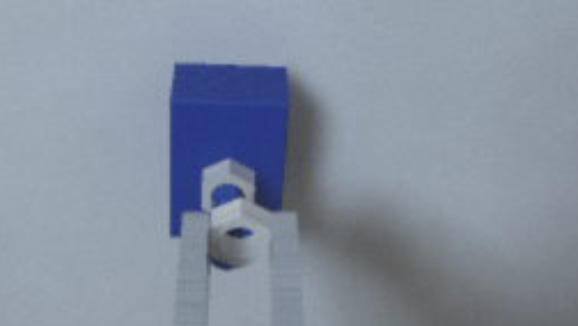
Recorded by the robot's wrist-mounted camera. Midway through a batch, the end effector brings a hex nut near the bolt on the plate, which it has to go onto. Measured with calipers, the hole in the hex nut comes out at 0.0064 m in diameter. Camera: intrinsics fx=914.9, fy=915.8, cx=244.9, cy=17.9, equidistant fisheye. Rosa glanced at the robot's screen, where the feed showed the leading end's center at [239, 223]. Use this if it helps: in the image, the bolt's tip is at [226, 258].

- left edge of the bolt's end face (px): [209, 258]
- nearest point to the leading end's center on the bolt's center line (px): [226, 263]
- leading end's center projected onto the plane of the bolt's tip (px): [239, 218]
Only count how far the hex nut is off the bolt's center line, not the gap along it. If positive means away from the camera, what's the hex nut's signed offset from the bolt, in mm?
-8.8 mm
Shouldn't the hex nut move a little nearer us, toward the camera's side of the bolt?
No
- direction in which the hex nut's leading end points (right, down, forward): [0.00, -0.43, 0.90]
